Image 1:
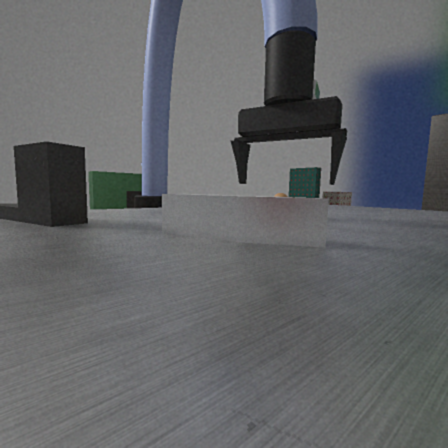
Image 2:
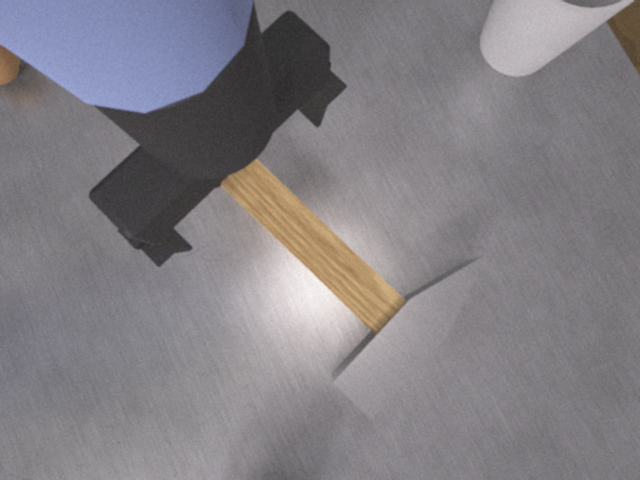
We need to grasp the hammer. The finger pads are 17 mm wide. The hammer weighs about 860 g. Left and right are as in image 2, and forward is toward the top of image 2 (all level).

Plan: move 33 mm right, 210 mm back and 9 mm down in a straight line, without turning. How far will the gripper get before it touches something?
About 177 mm
